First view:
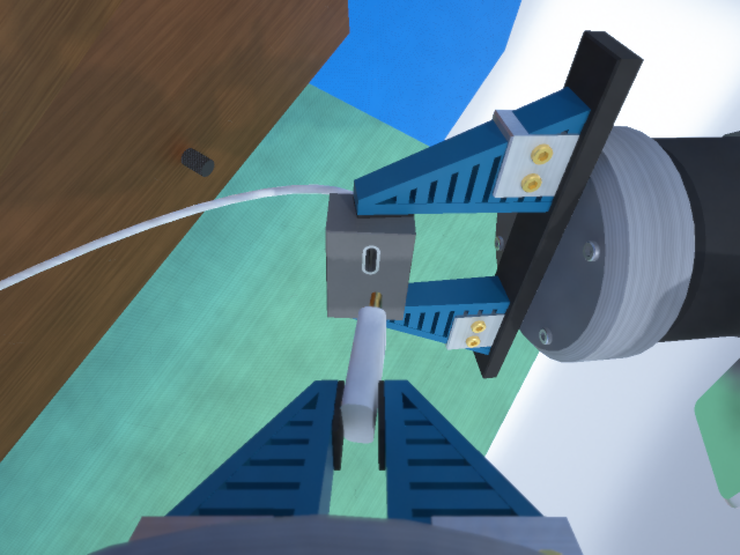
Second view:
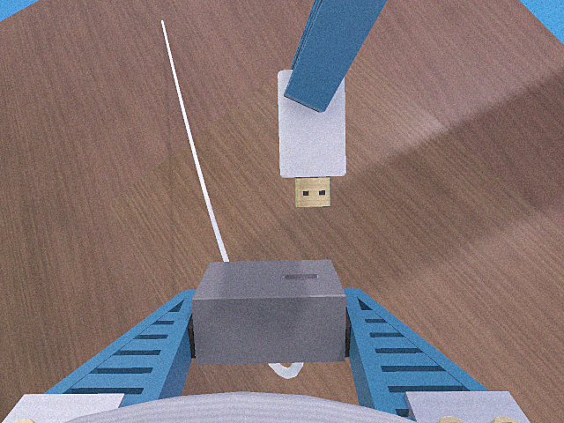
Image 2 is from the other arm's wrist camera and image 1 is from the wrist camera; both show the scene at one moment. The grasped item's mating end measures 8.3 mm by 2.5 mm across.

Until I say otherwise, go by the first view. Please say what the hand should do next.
Tilt the grasped item's tail end 7 deg to the right, pivoting on its tip. Roll it 4 deg clockwise, as seen from its tail end. Move the grasped item 1.4 mm to the left and 2.9 mm further from the camera. Then slide it straight in.
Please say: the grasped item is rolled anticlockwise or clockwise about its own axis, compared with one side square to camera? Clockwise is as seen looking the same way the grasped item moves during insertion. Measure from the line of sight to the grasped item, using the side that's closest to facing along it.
Anticlockwise
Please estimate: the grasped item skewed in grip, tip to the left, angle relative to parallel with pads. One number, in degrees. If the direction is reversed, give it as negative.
-7
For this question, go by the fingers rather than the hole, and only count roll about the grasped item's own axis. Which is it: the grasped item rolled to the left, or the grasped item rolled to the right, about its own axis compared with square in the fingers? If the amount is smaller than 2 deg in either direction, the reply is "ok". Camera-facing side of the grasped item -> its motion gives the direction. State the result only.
ok
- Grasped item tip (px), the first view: [376, 303]
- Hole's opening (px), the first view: [370, 260]
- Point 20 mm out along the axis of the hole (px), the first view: [370, 320]
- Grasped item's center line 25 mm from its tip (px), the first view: [361, 400]
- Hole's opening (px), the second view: [300, 276]
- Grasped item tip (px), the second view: [313, 207]
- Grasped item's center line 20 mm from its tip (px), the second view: [311, 118]
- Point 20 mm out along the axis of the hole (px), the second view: [300, 195]
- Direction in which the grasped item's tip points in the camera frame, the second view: [0.03, 1.00, 0.08]
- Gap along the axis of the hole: 17.3 mm
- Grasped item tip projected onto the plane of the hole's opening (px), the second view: [313, 278]
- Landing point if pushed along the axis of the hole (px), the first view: [376, 252]
